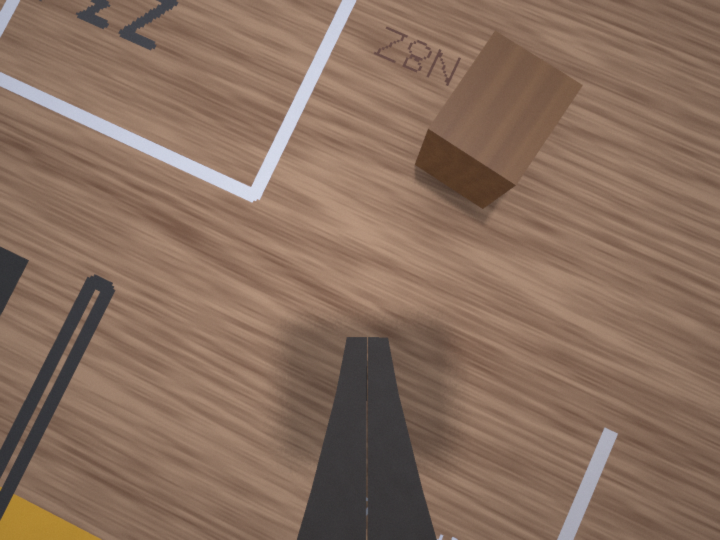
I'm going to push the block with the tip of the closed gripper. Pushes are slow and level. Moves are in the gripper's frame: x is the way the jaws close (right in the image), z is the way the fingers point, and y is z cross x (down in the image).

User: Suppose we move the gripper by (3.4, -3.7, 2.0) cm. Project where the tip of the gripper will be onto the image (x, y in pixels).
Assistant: (516, 172)

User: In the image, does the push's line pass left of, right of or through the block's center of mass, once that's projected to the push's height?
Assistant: Right of it

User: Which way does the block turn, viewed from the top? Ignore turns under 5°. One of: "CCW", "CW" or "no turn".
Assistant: CCW

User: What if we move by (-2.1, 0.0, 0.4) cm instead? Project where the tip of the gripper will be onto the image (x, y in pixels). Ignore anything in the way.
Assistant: (278, 346)
